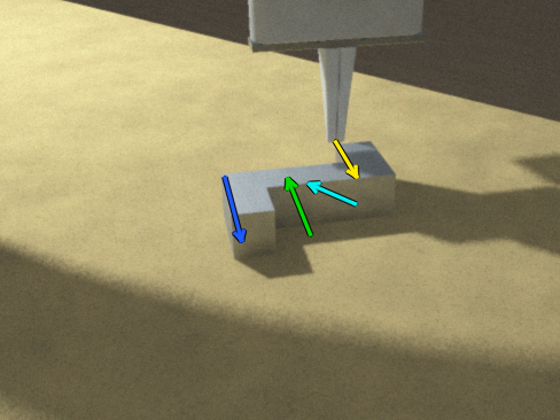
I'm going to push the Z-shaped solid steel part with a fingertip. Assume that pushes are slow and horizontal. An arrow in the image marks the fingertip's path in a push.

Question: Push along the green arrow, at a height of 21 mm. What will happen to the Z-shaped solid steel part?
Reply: It slides, and turns clockwise by about 20° (seen from above).
